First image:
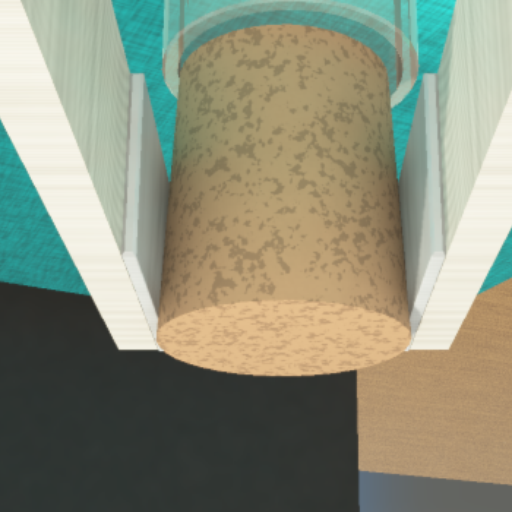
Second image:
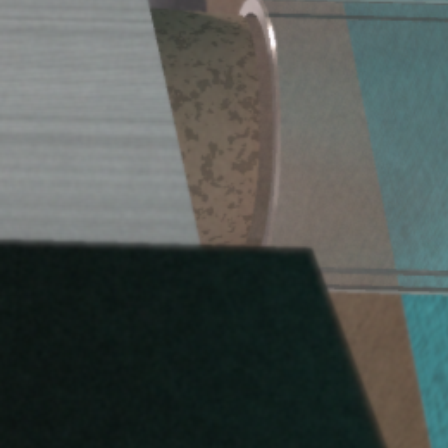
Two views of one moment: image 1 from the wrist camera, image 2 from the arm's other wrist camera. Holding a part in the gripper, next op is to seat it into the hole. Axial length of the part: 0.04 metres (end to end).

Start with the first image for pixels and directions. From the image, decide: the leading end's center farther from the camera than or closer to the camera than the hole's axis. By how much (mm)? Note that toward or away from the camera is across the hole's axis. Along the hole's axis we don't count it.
0.0 mm
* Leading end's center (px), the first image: (283, 84)
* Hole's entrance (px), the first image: (290, 76)
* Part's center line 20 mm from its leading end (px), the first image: (283, 208)
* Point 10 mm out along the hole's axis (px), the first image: (290, 136)
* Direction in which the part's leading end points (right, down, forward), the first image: [0.00, -0.96, 0.29]
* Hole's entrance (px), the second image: (246, 140)
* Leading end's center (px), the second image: (236, 133)
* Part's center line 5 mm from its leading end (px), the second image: (197, 132)
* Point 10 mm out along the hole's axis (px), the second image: (169, 138)
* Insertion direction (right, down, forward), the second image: [1.00, 0.03, 0.00]
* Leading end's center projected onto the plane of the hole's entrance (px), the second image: (246, 134)
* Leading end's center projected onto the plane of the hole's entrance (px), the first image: (283, 76)

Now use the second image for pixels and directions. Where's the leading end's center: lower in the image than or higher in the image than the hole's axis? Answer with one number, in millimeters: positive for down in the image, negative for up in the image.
-0.9

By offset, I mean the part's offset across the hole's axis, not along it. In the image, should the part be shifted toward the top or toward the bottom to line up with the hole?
Toward the bottom

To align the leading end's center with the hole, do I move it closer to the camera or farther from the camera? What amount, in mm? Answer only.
0.5 mm farther

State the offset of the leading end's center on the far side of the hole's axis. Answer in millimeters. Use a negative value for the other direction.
-0.5
